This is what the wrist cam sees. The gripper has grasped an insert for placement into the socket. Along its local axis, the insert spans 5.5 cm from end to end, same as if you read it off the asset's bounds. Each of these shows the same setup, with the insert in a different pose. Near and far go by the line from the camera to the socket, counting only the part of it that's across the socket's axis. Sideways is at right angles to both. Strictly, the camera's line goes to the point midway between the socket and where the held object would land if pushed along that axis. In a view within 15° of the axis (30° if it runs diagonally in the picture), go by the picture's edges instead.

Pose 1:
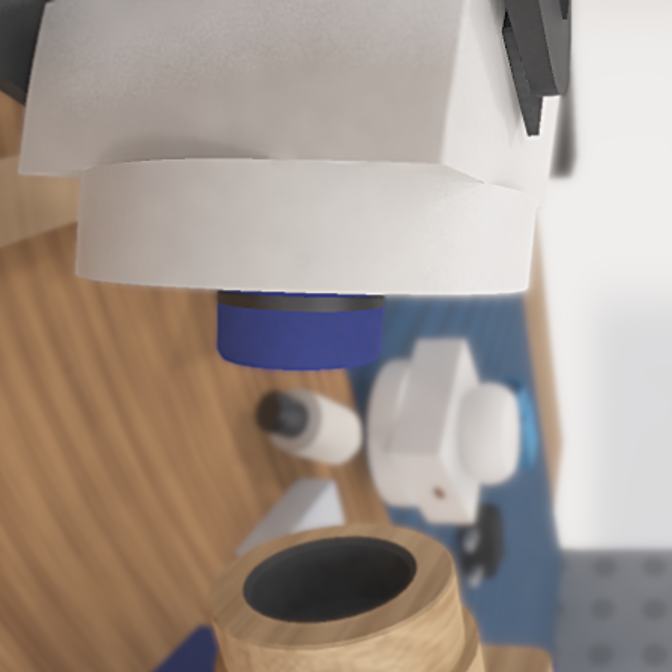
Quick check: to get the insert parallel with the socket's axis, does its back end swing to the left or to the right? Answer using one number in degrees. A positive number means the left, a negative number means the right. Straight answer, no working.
+7
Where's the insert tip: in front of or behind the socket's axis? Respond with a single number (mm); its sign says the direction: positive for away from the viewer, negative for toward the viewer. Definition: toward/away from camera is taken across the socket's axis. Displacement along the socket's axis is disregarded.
+0.6

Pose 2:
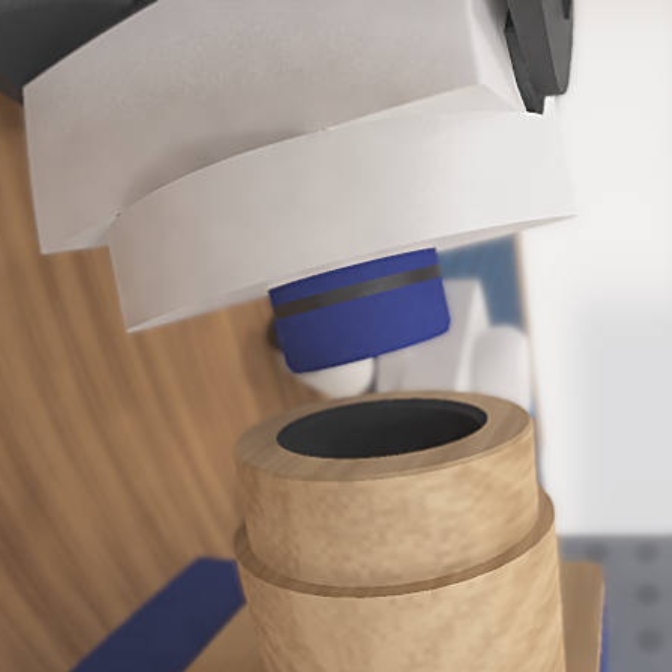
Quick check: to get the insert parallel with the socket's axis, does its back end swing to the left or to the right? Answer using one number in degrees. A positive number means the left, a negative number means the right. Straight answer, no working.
-10
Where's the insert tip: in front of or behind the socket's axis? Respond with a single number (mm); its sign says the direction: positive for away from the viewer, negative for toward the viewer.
+6.6

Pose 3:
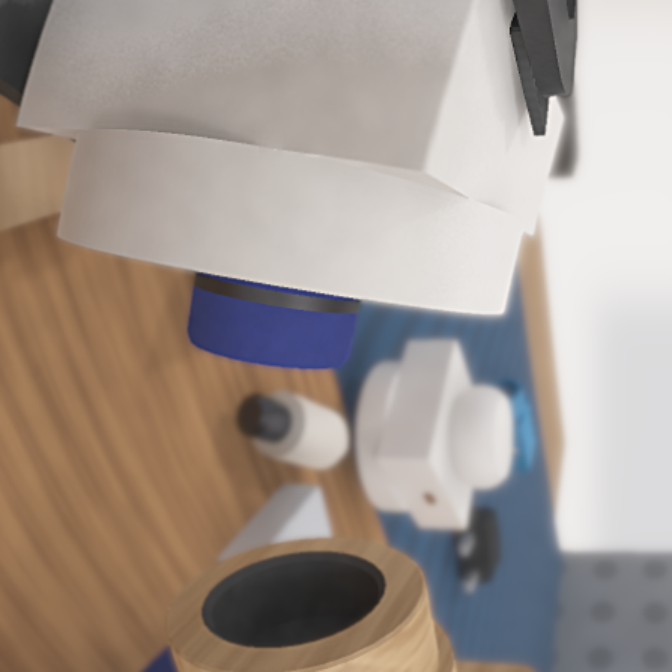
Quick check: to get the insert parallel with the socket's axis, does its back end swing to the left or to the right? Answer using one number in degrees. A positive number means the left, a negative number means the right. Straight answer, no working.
+15
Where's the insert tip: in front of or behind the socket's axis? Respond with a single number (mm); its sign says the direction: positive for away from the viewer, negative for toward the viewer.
+5.6

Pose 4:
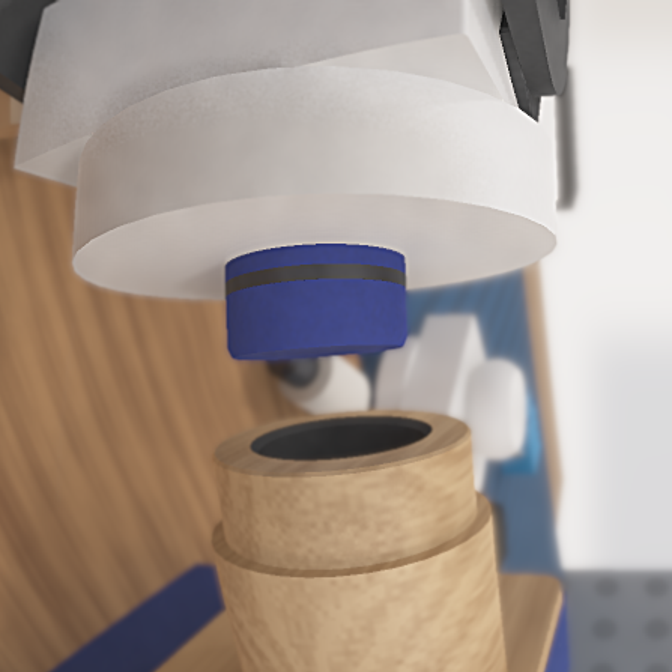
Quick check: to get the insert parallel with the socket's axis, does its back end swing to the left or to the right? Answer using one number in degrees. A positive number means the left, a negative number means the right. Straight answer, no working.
+1
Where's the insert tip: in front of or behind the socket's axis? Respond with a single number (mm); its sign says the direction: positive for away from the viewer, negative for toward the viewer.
-10.5

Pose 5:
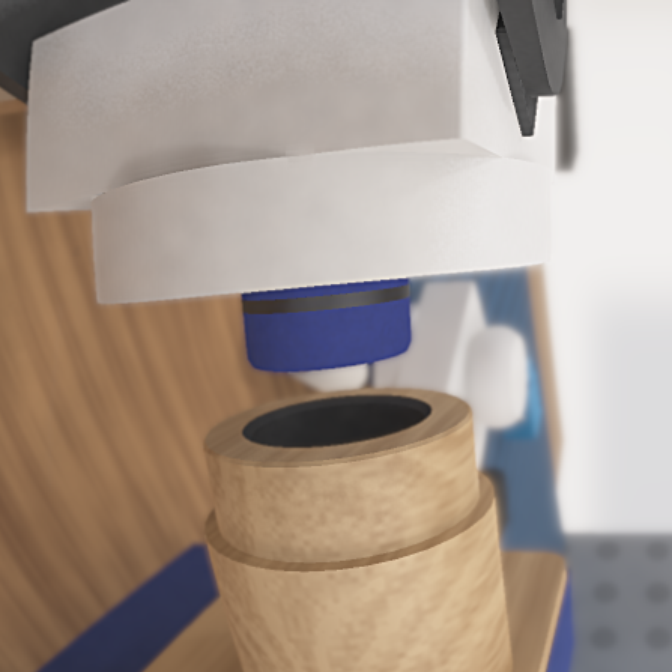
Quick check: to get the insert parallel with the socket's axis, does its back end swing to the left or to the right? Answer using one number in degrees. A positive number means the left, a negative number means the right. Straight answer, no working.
0
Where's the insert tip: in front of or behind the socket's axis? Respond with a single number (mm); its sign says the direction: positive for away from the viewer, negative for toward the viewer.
0.0

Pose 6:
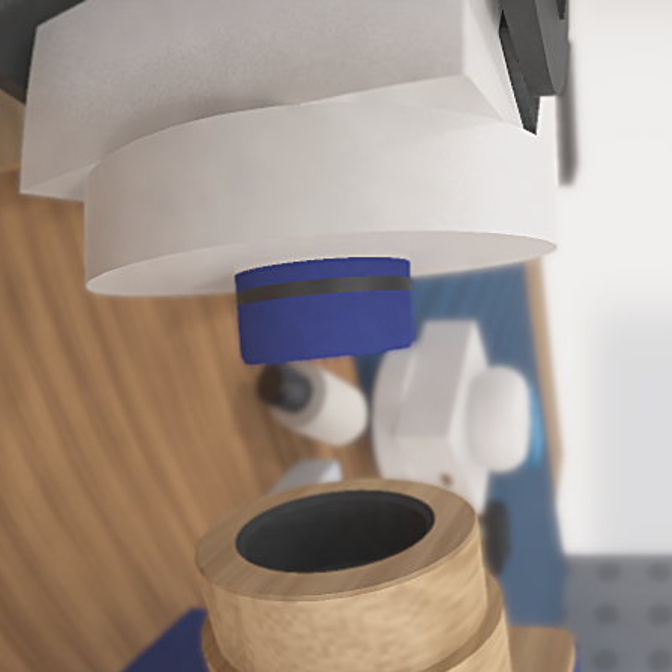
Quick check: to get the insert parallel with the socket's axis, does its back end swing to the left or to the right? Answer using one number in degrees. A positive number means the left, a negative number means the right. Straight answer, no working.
0
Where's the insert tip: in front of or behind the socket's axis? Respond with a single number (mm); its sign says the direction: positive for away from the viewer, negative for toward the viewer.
+3.7

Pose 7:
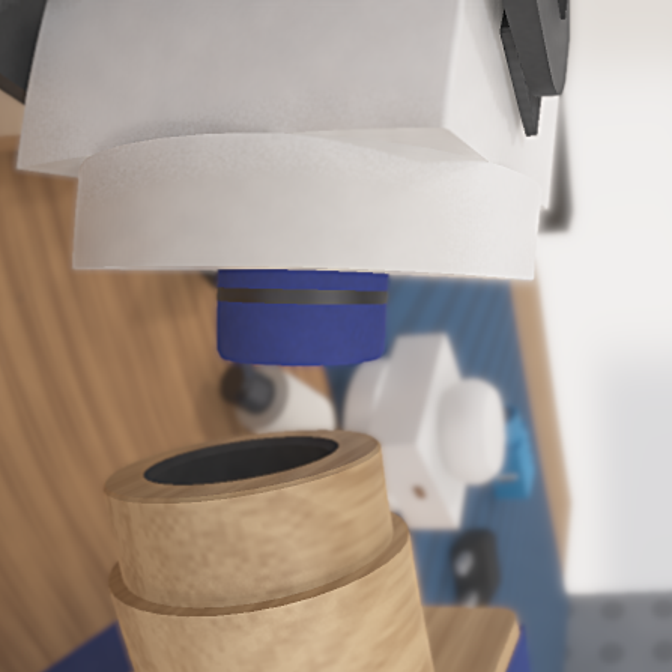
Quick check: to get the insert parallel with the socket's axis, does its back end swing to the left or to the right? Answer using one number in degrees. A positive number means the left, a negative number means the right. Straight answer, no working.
+6
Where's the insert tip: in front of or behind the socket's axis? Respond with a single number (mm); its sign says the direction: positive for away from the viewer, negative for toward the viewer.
+1.1

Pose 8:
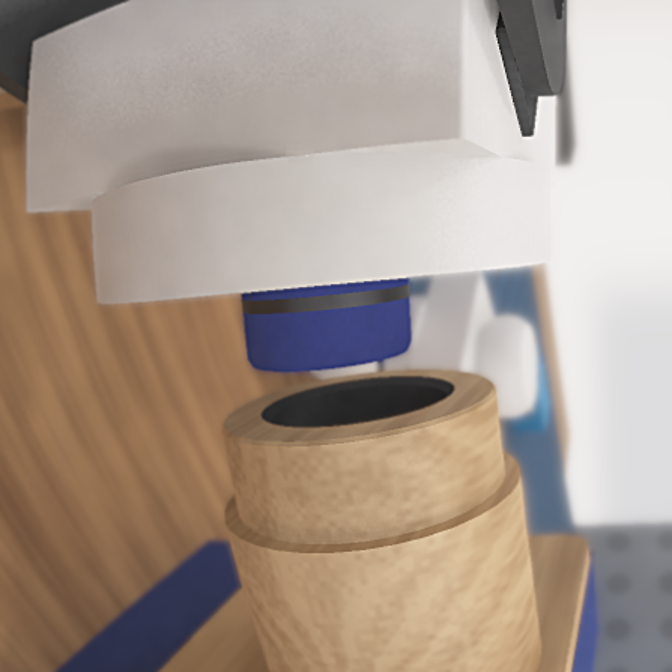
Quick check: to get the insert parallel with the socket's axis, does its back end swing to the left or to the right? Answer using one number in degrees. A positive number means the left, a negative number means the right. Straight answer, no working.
+2
